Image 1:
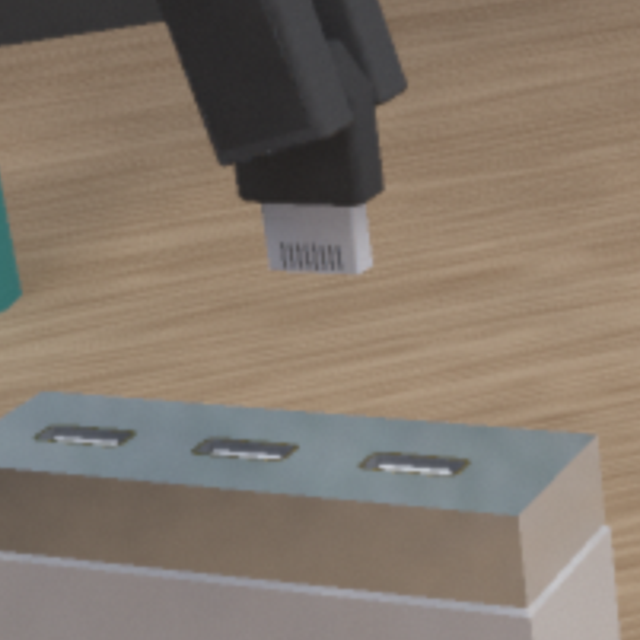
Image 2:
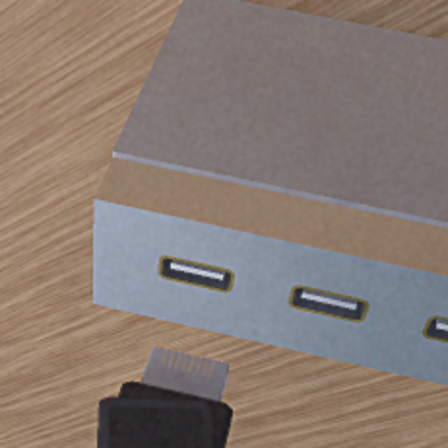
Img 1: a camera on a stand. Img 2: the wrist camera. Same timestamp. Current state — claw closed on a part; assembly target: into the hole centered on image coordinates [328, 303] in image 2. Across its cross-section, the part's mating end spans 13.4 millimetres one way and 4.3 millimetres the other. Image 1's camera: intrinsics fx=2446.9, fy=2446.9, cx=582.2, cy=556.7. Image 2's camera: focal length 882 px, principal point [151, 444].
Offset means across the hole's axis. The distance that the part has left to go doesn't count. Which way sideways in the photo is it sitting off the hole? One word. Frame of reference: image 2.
left

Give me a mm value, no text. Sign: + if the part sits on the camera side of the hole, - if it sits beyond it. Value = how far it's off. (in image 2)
9
